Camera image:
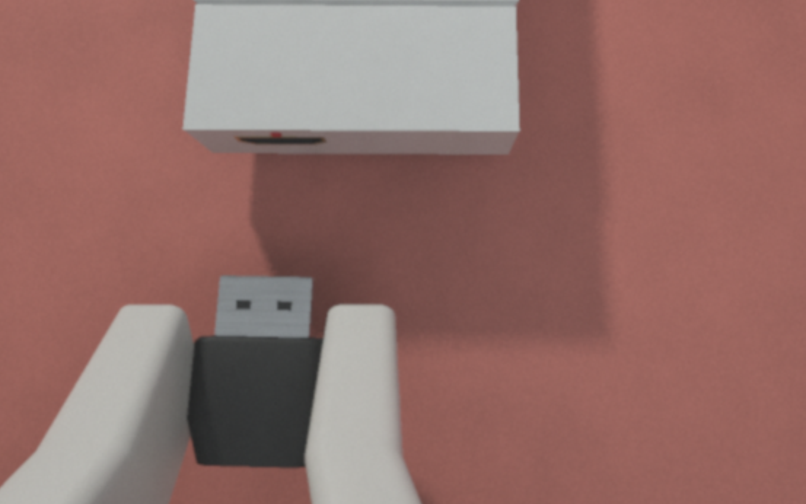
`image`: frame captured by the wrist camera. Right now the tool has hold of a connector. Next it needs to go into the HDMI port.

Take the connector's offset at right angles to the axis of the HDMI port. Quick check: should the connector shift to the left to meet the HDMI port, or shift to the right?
It should shift to the right.

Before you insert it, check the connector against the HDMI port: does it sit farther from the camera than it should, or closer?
Closer

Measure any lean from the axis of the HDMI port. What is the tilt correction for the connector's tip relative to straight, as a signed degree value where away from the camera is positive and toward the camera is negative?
+2°

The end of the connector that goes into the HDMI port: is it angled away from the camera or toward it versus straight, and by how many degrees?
Toward the camera, 2°
